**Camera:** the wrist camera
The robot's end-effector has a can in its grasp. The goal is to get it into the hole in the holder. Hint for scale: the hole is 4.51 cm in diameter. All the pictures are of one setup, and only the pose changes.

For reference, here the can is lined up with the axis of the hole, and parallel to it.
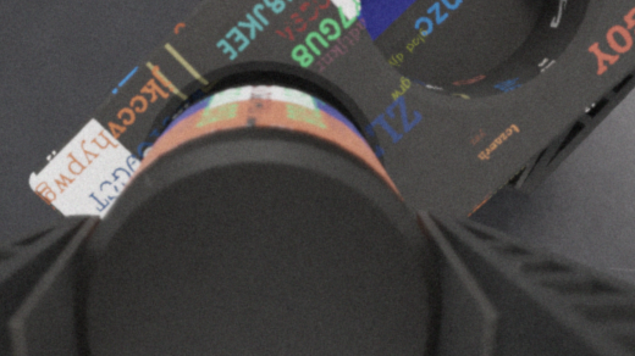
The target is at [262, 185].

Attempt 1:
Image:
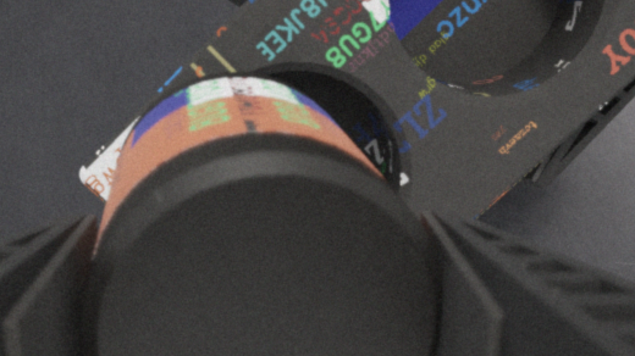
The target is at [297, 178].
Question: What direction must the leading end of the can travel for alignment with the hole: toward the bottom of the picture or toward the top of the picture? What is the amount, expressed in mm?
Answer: 3.4 mm down
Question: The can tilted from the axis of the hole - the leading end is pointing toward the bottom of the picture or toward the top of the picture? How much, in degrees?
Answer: 4 degrees up
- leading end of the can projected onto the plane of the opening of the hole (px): [238, 163]
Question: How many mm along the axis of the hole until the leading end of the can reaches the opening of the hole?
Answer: Unclear from nearly end-on: about 12 to 29 mm. A look from the side would settle it.

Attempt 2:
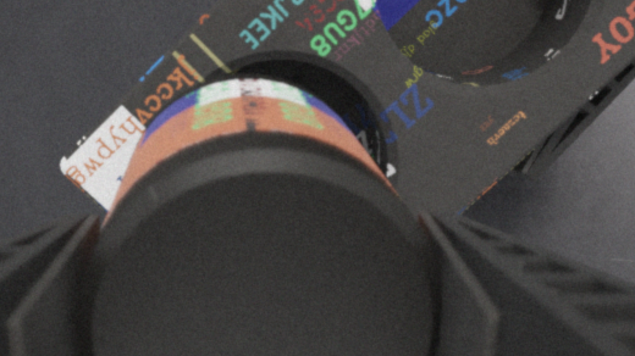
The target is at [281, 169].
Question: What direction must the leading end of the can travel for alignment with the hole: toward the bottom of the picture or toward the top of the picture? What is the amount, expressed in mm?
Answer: 0.4 mm down
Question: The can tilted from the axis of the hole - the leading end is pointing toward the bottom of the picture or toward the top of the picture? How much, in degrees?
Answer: 3 degrees up
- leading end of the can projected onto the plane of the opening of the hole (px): [249, 167]
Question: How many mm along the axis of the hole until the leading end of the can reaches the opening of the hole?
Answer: Unclear from nearly end-on: about 10 to 26 mm. A look from the side would settle it.

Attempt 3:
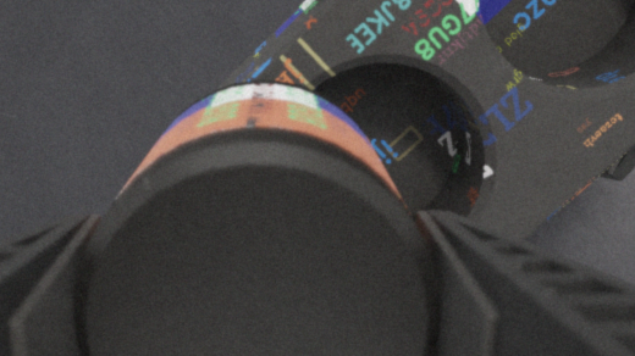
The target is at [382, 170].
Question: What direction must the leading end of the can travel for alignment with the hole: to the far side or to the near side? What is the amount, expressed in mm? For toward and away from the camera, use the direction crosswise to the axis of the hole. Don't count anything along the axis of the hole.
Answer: 7.3 mm to the far side
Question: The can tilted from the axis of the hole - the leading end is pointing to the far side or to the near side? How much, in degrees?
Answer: 0 degrees
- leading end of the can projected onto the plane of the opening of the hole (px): [265, 170]
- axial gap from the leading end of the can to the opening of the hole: 17.7 mm

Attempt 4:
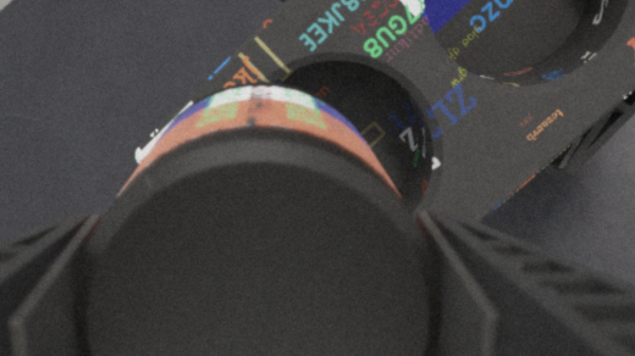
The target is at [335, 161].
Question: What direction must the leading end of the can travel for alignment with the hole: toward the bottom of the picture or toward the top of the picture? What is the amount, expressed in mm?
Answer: 0.2 mm down
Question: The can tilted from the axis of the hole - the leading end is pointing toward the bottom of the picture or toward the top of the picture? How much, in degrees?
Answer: 0 degrees
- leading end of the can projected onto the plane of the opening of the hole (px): [269, 160]
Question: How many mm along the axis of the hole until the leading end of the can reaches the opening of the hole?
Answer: Unclear from nearly end-on: about 24 to 42 mm. A look from the side would settle it.

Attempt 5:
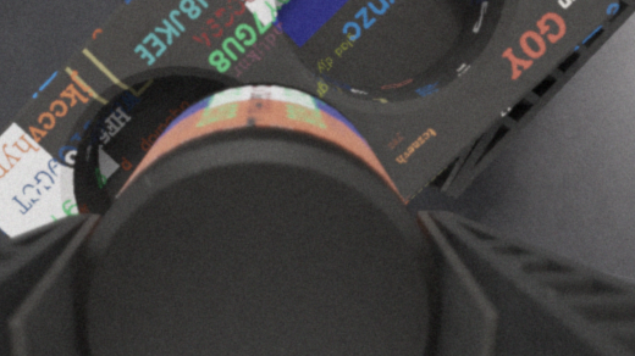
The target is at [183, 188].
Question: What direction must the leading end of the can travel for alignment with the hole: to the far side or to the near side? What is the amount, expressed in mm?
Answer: 4.8 mm to the far side
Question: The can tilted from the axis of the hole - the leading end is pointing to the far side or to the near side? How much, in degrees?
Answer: 0 degrees
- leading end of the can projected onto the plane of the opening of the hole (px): [262, 182]
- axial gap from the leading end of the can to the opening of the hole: 10.2 mm

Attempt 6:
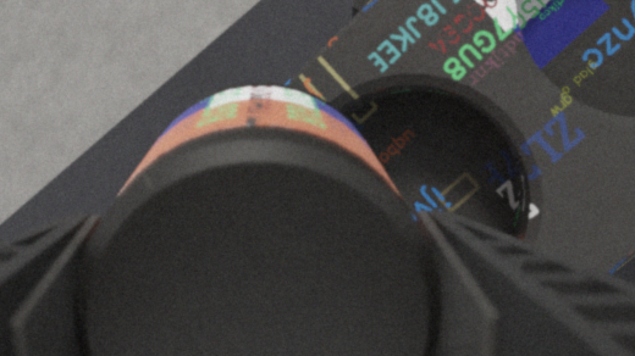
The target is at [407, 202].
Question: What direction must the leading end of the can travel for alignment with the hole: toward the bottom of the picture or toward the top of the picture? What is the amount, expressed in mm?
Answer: 1.5 mm down
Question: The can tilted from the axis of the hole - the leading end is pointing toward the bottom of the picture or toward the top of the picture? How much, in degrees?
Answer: 10 degrees up
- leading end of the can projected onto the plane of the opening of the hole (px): [272, 192]
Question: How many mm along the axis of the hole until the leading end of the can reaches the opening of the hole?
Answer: Unclear from nearly end-on: about 2 to 17 mm. A look from the side would settle it.

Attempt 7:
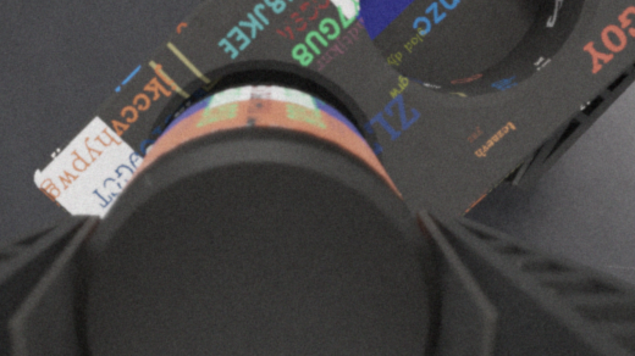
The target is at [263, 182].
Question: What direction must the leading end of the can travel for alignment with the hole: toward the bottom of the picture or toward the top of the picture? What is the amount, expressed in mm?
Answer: 0.0 mm
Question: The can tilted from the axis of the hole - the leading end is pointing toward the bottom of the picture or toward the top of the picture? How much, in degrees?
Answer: 0 degrees
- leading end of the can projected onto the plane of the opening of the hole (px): [262, 182]
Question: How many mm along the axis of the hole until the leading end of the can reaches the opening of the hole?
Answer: Unclear from nearly end-on: about 5 to 21 mm. A look from the side would settle it.
